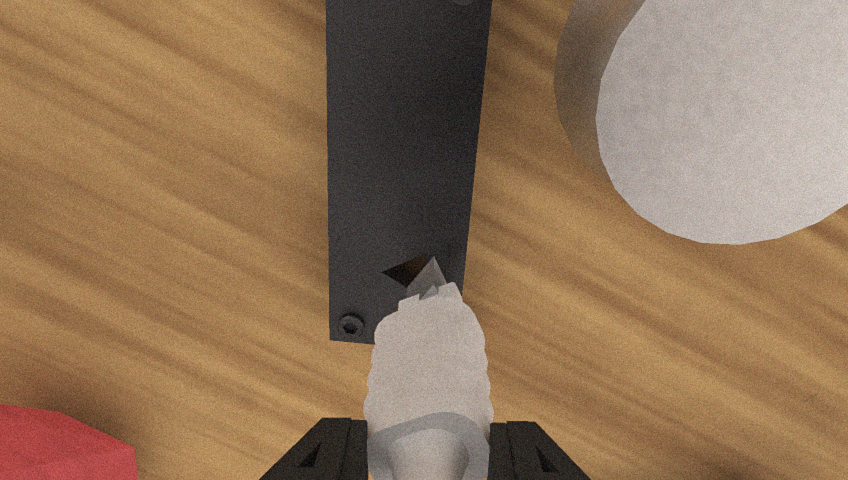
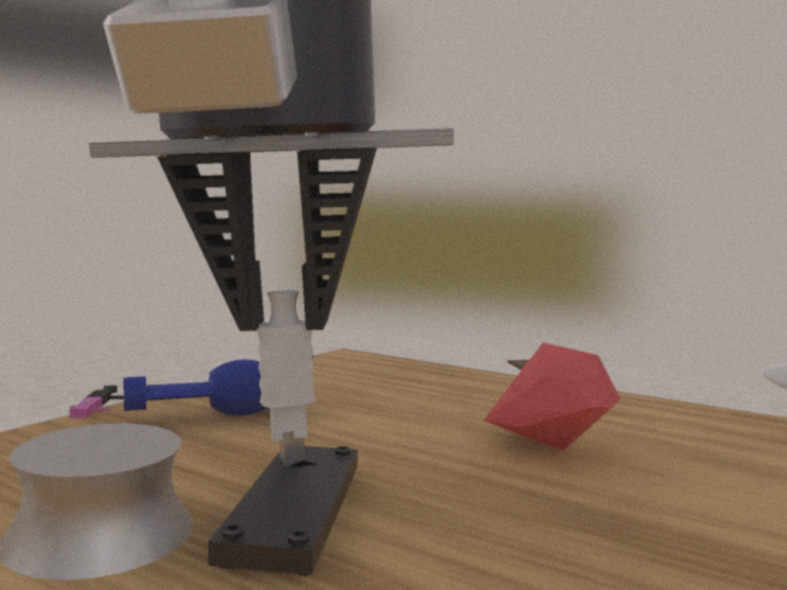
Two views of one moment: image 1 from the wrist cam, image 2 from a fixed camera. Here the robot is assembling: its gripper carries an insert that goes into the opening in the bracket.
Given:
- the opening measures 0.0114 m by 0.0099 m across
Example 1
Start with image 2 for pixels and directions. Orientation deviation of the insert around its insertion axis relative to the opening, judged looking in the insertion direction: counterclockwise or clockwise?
counterclockwise
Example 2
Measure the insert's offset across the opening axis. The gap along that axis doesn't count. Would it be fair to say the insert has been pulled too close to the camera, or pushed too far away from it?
pushed
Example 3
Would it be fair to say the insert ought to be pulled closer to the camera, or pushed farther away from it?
pulled
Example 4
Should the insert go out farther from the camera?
No
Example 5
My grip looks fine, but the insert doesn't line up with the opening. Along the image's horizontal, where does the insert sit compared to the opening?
To the left of it.
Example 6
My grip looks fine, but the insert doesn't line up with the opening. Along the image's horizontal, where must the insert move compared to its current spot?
To the right of it.
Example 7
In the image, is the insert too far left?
Yes
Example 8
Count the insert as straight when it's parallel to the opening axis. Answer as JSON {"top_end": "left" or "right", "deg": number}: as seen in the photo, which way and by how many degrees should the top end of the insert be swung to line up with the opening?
{"top_end": "right", "deg": 3.5}
